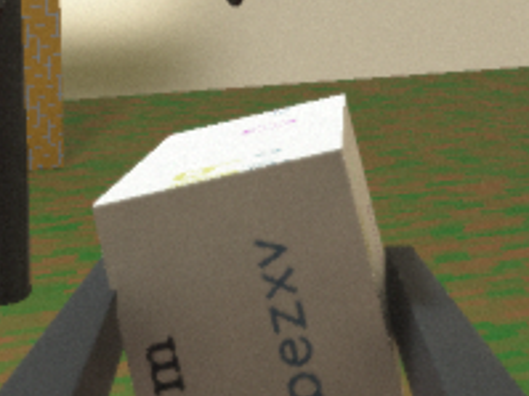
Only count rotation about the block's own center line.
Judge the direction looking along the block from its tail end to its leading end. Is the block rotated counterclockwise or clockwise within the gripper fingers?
Counterclockwise
